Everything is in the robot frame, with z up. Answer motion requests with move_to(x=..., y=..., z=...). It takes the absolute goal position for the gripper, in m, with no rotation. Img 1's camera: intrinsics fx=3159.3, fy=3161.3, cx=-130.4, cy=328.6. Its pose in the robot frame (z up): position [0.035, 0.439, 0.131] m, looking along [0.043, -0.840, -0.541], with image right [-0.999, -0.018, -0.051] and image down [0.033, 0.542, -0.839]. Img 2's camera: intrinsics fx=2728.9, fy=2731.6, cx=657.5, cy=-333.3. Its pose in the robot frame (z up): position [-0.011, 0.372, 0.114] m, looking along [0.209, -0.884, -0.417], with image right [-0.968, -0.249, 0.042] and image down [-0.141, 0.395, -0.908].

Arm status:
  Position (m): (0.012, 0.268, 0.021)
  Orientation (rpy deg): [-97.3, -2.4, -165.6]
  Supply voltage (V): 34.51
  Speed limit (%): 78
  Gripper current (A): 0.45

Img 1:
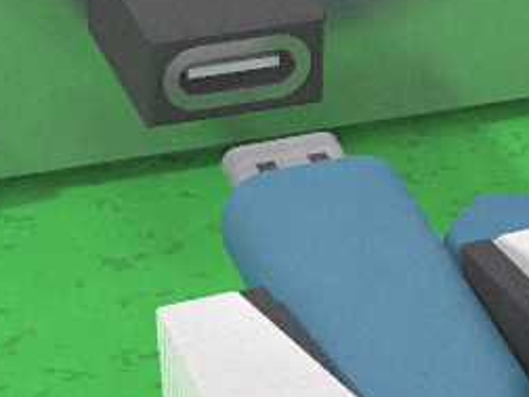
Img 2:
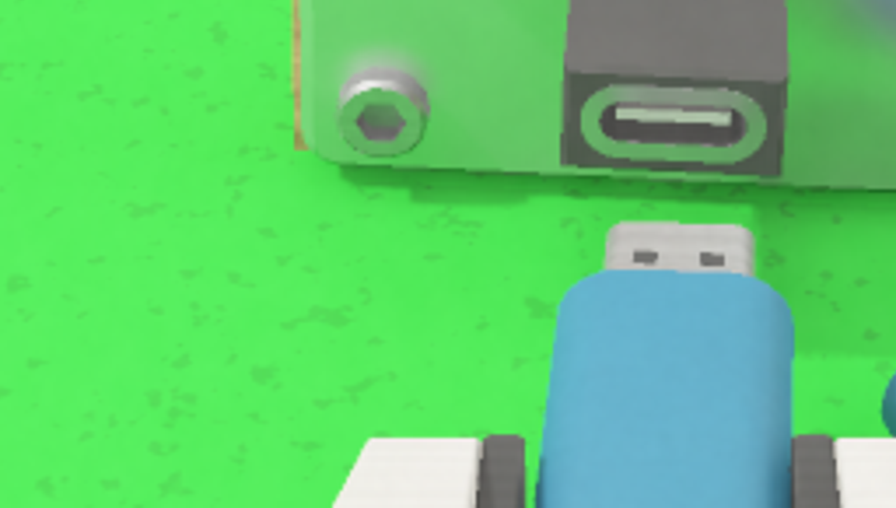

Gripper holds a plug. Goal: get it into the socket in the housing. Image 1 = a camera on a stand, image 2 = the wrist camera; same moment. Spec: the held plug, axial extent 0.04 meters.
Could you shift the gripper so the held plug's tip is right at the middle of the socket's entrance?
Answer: move_to(x=0.014, y=0.261, z=0.024)
